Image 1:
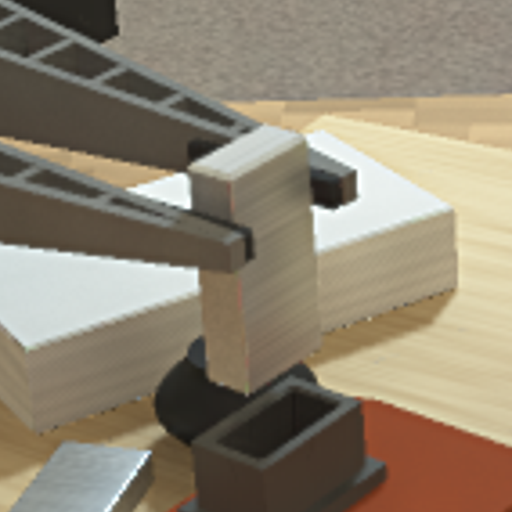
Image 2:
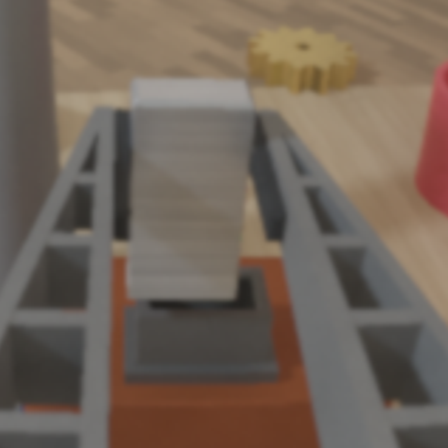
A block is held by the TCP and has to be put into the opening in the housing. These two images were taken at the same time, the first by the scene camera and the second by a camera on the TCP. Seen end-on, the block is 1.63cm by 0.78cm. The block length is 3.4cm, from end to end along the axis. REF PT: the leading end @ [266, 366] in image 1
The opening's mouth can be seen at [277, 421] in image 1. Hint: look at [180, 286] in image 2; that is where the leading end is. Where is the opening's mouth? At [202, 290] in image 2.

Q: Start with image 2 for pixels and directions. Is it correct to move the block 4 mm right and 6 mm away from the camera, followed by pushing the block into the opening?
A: Yes. It's already straight, so go ahead.
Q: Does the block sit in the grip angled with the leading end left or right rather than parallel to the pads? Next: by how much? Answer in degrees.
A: 0 deg
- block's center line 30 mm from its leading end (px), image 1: [249, 172]
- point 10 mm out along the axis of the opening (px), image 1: [271, 358]
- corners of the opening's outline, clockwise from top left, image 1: [213, 439], [292, 386], [340, 403], [261, 458]
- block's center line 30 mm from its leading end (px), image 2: [191, 113]
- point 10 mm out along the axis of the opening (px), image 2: [207, 241]
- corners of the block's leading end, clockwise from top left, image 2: [130, 272], [227, 272], [231, 300], [130, 300]
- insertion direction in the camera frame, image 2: [-0.02, 0.86, 0.51]
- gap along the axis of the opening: 5 mm
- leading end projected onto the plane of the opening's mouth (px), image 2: [178, 311]
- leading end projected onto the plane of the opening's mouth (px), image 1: [269, 397]
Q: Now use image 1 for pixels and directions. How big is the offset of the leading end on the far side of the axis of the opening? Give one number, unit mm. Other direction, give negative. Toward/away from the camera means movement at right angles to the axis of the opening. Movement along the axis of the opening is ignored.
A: 7
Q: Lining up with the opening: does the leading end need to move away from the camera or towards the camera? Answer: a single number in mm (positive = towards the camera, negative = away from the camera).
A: 7
